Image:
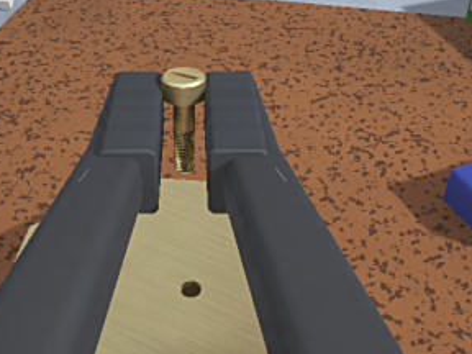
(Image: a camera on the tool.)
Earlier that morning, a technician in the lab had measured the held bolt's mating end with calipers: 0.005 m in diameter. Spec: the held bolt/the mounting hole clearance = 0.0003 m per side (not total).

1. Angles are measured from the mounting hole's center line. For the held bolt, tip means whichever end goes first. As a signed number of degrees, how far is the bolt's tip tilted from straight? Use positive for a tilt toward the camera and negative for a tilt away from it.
+8°
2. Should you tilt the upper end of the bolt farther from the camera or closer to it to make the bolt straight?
closer
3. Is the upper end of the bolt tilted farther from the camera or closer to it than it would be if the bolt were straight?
farther
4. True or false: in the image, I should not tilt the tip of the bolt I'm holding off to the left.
True
